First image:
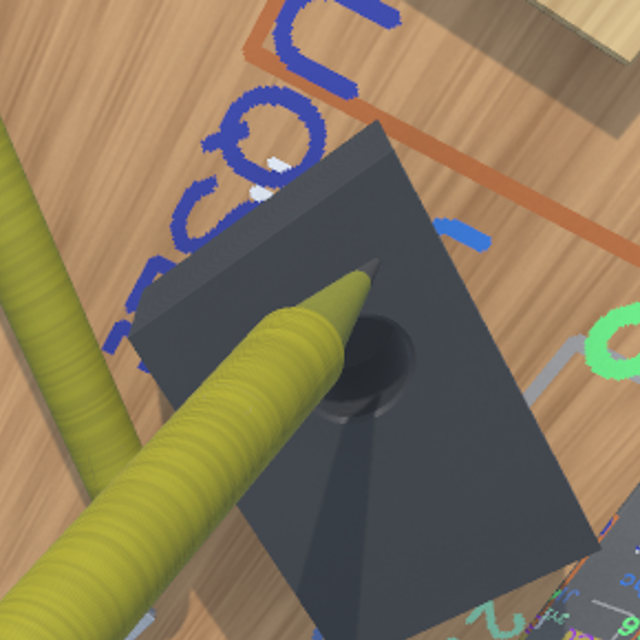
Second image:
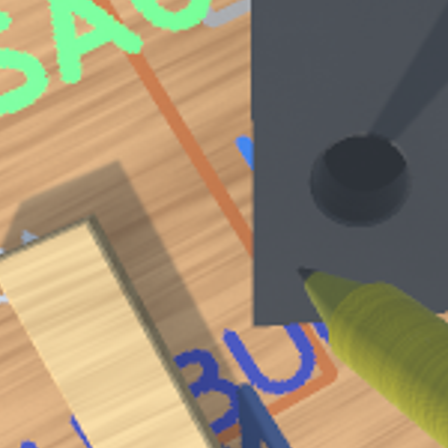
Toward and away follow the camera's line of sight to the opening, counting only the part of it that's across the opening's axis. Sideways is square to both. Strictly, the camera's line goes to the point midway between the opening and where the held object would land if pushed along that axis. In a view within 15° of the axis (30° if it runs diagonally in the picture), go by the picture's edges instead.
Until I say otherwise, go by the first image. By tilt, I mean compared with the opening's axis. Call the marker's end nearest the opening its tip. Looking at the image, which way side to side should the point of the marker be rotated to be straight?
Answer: Left
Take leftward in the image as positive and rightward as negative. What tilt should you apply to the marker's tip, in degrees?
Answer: 25°
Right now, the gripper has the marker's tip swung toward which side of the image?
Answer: Right
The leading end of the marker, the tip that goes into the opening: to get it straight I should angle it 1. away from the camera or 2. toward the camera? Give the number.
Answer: 1
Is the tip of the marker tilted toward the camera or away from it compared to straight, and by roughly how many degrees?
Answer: Toward the camera, 3°
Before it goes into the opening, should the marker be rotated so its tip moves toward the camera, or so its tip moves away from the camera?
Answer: It should be rotated so its tip moves away from the camera.
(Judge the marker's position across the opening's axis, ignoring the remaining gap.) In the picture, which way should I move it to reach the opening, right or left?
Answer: left
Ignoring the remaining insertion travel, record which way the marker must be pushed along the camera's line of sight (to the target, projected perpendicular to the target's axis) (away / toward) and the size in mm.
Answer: Away, 16.8 mm
